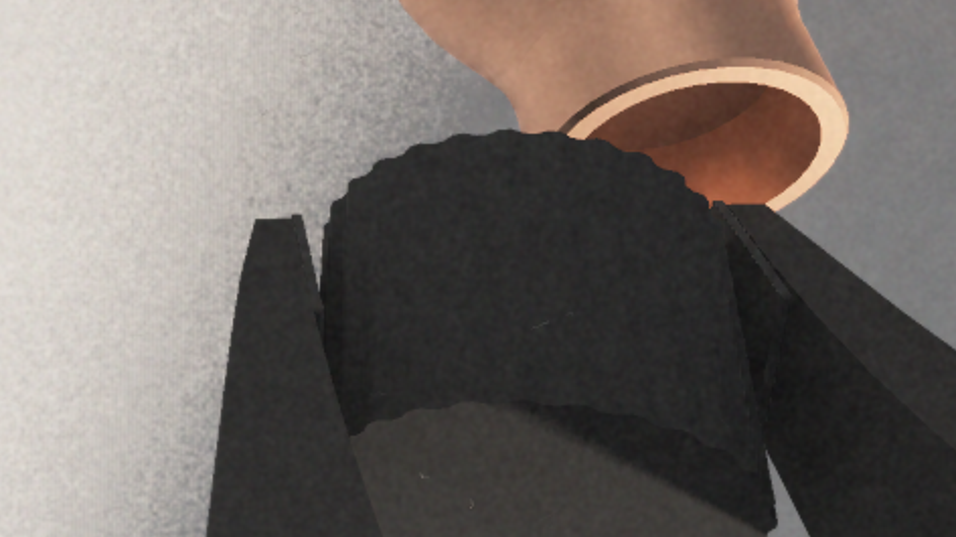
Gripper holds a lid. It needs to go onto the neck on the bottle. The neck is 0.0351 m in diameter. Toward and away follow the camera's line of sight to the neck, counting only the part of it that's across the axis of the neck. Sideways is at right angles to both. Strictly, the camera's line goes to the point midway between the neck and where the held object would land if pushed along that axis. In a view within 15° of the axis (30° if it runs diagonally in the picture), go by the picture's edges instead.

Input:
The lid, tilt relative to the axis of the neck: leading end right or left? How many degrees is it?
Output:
right, 9 deg

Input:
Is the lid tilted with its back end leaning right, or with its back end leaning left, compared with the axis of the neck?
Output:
left
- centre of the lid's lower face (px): [516, 251]
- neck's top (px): [691, 161]
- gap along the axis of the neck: 13 mm
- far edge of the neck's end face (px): [710, 235]
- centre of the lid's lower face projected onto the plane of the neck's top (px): [490, 153]
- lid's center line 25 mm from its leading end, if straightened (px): [577, 476]

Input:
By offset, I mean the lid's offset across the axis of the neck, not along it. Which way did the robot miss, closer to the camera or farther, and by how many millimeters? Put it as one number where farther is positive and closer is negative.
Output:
-12 mm

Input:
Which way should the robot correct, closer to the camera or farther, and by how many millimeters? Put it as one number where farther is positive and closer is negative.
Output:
+12 mm
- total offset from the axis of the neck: 24 mm
